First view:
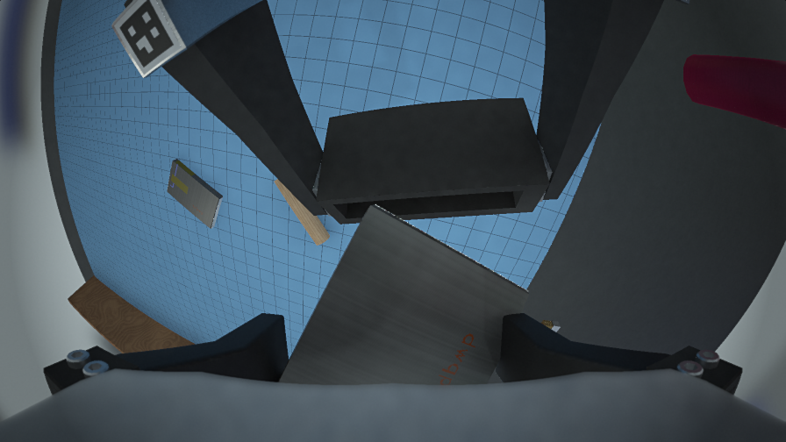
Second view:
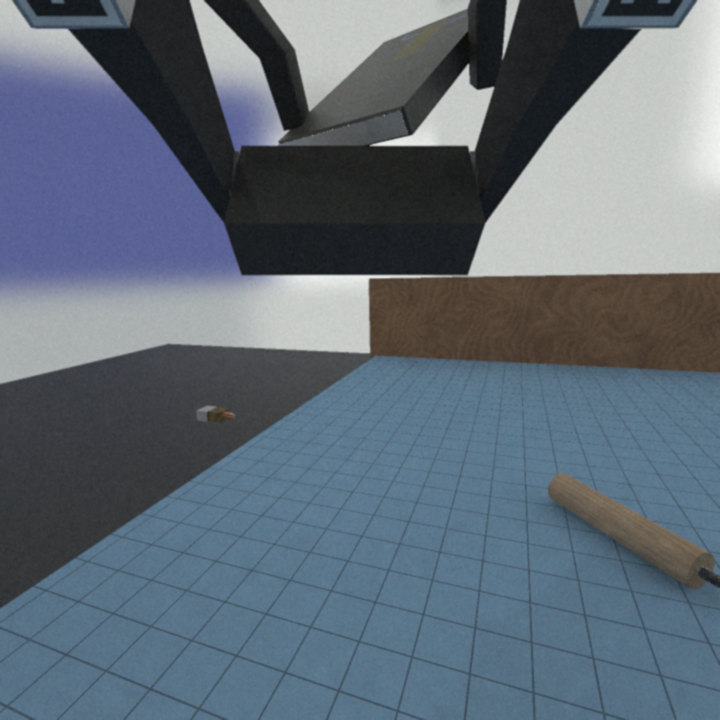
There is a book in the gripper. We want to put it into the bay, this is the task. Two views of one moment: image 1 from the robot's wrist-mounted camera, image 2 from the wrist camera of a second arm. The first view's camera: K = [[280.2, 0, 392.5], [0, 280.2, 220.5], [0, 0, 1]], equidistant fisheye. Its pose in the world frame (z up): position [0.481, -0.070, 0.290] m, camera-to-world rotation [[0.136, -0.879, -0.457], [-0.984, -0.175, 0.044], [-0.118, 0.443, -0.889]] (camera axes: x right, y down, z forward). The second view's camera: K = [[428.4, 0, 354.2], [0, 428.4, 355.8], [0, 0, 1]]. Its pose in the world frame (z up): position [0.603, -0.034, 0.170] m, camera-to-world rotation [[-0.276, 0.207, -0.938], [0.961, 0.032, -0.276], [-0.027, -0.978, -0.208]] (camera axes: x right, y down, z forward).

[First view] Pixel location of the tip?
(454, 252)

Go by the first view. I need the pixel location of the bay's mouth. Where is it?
(427, 205)

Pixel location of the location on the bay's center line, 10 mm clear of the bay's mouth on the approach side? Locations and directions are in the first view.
(428, 233)

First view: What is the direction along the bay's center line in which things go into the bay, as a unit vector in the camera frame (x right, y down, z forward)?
[0.01, -0.93, 0.36]

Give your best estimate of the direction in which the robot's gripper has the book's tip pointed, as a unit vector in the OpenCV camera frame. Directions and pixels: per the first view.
[0.45, -0.87, 0.21]

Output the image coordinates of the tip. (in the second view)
(337, 140)

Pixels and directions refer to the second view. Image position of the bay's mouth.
(359, 172)

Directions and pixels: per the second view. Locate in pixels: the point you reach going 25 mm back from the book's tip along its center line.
(367, 108)

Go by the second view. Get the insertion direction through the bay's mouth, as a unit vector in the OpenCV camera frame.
[0.00, 0.86, -0.51]

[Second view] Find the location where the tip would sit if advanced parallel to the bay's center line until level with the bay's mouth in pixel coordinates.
(336, 169)

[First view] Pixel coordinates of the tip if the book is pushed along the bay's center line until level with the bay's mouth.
(451, 202)

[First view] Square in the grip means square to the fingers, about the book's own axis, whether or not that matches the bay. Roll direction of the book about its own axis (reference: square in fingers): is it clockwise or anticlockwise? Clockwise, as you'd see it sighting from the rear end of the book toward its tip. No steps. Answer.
Clockwise

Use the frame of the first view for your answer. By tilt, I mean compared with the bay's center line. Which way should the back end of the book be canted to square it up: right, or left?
It should be canted right.

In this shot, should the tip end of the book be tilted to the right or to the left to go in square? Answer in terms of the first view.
It should be tilted to the left.

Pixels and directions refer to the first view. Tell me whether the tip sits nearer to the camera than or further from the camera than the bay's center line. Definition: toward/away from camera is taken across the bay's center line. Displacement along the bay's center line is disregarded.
Nearer

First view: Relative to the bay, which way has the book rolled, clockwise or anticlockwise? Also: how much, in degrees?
27° clockwise

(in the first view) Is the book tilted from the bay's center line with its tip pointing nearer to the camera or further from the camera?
Nearer
